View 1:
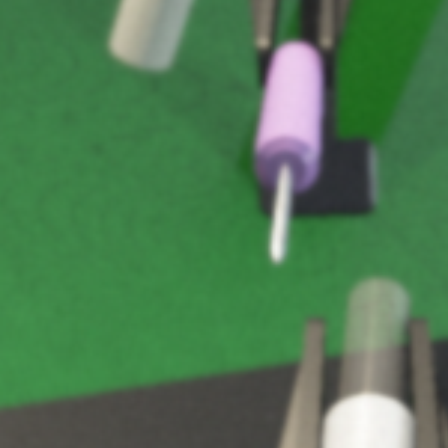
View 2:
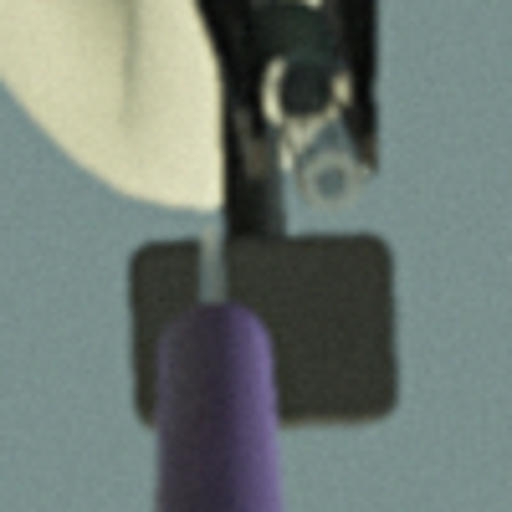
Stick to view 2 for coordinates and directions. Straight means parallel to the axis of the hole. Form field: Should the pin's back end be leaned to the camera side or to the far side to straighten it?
The back end should be leaned 8.7° to the far side.
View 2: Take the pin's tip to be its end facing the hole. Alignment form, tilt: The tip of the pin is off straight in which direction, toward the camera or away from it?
The tip is off straight by 8.7° away from the camera.
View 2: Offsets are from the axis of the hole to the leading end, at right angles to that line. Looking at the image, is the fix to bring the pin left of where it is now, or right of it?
The fix is to bring it right.
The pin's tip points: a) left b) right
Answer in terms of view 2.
b
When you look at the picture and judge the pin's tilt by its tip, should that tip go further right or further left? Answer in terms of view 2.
The tip should go further left.
